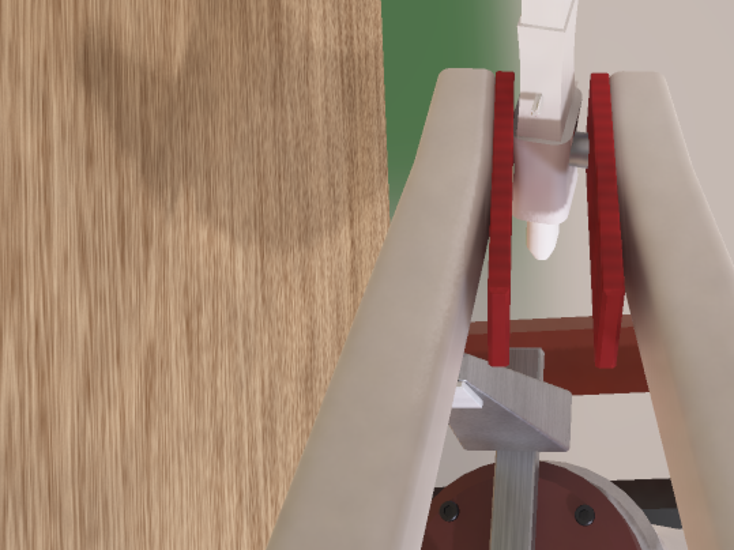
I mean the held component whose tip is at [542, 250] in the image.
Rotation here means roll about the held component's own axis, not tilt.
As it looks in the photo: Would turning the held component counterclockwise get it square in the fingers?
Yes

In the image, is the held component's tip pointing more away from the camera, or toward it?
Away

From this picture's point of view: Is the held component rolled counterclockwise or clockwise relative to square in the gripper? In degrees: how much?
Clockwise, 12°

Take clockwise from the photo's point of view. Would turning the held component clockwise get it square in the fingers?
No

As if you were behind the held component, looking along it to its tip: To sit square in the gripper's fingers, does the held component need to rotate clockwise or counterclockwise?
Counterclockwise
